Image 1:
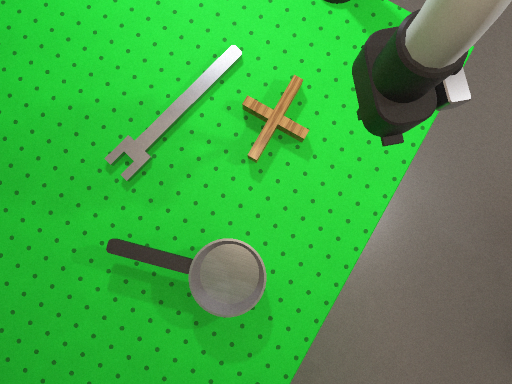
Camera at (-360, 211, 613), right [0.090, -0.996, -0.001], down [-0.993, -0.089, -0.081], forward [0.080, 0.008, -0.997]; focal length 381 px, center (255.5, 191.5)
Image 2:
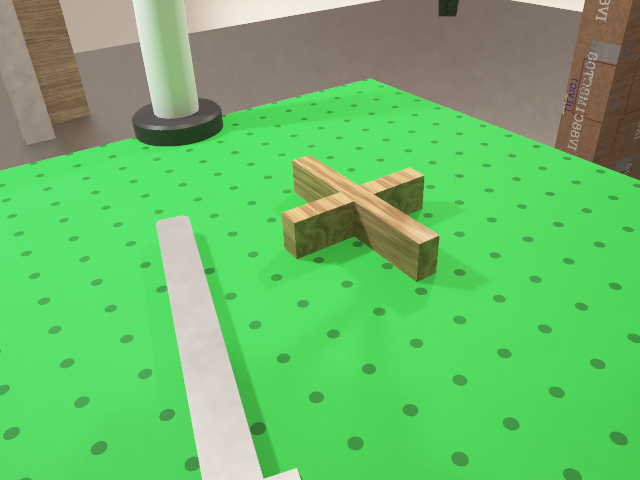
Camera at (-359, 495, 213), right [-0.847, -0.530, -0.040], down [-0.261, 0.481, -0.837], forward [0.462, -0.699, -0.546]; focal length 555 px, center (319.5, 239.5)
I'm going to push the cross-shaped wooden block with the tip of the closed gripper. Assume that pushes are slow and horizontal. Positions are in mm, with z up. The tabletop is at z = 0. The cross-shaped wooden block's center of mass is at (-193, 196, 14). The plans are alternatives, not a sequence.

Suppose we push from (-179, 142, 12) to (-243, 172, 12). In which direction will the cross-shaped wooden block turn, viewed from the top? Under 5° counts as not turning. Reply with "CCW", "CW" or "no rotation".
CW

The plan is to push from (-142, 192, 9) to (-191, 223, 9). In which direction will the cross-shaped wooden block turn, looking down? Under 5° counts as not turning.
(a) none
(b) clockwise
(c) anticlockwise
c

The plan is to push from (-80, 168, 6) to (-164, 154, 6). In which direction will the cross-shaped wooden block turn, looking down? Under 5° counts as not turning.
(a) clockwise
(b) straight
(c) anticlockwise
a

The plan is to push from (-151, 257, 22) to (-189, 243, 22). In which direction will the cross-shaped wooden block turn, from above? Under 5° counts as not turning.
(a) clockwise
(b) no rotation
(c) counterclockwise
c

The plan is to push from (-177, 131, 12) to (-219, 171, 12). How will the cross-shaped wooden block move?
It slides, and turns clockwise by about 25° (seen from above).

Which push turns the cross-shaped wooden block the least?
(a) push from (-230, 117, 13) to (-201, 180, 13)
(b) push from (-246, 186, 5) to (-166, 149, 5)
(a)

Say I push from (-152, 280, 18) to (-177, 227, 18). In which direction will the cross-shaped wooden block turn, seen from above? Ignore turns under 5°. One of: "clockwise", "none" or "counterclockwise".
none

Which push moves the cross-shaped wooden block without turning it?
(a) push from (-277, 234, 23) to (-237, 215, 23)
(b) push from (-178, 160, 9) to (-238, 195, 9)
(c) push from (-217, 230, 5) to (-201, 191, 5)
(a)

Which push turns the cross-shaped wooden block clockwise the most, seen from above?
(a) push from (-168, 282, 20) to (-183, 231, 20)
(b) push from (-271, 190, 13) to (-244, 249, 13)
(b)

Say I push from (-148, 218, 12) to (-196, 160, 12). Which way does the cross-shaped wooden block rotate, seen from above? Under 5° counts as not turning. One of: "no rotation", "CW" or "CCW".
CW
